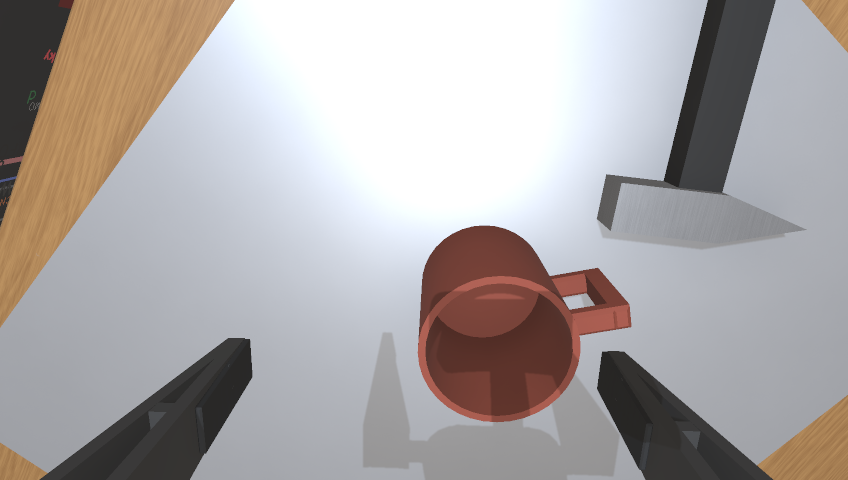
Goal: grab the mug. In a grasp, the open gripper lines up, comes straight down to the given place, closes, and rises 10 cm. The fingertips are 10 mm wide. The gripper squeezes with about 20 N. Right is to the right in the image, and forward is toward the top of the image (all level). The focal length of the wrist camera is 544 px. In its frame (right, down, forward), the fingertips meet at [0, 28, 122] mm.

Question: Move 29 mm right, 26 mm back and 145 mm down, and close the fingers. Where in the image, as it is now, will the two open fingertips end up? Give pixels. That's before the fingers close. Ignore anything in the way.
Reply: [410, 260] and [568, 265]

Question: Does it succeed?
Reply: No
